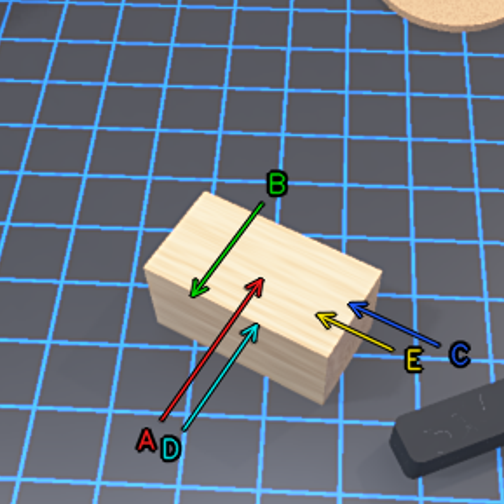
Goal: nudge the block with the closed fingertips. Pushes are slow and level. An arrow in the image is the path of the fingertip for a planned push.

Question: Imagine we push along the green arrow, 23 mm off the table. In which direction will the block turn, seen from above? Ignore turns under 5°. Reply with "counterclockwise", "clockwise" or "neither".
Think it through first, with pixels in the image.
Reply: The push goes from [261, 203] to [192, 295].
In the image, it goes mostly down.
The center of mass is at [263, 298]. Projected to the push's height, it's at [263, 292].
The push's line passes left of the center of mass.
Pushing down, left of the center of mass, turns it counterclockwise.
Answer: counterclockwise
